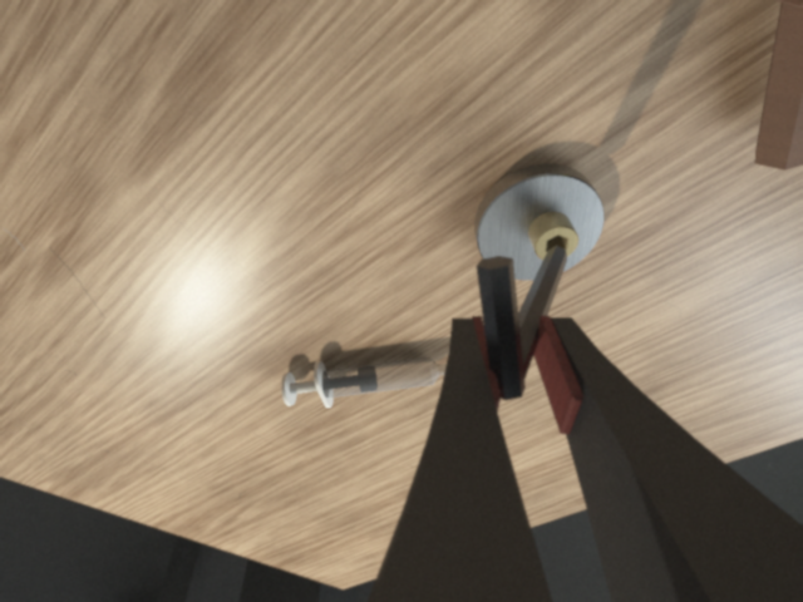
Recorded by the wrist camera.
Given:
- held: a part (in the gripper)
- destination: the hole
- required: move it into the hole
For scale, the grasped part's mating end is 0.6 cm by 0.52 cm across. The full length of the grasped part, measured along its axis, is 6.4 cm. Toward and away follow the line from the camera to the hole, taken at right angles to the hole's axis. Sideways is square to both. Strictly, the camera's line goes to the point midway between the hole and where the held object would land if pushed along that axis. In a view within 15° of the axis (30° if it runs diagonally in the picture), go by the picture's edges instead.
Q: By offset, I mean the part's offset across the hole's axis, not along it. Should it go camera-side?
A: No.

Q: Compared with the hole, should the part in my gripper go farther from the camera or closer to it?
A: It should go farther from the camera.

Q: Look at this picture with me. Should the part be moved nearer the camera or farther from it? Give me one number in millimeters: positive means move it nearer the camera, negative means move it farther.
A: -2 mm

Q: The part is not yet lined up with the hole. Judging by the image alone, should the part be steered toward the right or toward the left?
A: Toward the right

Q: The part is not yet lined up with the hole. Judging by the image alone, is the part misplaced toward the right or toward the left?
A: Toward the left

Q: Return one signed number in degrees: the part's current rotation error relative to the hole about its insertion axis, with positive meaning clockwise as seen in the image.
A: -8.4

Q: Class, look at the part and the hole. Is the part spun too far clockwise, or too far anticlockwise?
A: anticlockwise

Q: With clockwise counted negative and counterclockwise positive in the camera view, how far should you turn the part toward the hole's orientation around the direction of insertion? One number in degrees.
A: -8.4°

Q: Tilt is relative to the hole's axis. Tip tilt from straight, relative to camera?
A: 25.2° away from the camera.

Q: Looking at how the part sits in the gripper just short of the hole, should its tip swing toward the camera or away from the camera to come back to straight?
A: Its tip should swing 25.2° toward the camera.

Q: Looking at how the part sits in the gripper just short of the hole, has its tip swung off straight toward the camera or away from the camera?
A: Its tip has swung 25.2° away from the camera.

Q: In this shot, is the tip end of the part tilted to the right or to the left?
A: It's tilted to the right.

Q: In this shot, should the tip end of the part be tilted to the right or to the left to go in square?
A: It should be tilted to the left.

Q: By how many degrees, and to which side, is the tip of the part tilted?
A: 14.9° to the right
